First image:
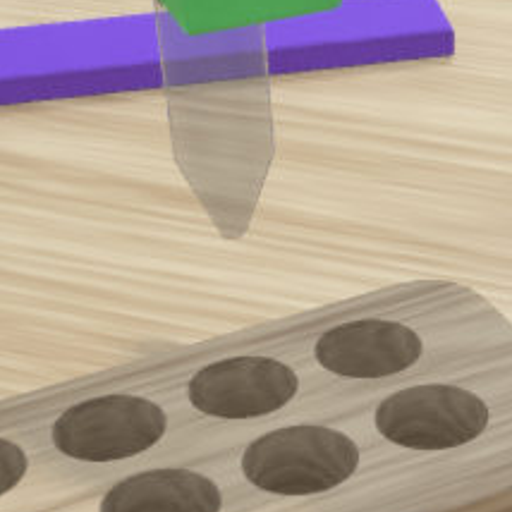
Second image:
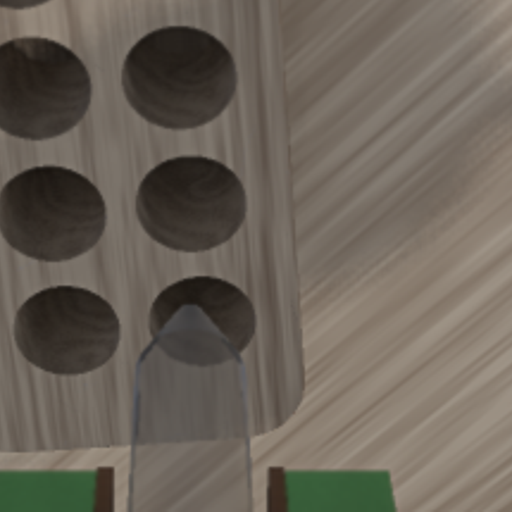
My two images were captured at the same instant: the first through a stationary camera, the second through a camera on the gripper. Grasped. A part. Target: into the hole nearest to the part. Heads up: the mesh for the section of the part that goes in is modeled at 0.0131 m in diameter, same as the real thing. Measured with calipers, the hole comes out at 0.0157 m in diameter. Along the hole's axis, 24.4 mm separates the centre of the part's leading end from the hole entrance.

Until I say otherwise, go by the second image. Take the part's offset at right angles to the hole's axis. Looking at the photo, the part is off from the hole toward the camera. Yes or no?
No

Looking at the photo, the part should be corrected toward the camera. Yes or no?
Yes

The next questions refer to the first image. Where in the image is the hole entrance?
(242, 386)

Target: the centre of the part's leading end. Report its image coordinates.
(233, 233)

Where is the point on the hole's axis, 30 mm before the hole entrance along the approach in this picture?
(221, 196)

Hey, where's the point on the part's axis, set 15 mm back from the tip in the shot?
(221, 129)

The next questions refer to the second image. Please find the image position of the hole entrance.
(191, 204)

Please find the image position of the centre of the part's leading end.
(190, 315)

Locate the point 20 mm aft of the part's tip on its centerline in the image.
(190, 422)

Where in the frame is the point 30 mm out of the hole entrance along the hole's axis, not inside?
(191, 335)

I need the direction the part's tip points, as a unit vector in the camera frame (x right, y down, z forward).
[0.00, -0.37, 0.93]

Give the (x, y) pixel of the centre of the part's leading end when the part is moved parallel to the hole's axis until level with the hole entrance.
(190, 210)

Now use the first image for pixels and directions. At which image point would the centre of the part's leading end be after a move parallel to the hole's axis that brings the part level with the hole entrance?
(250, 385)
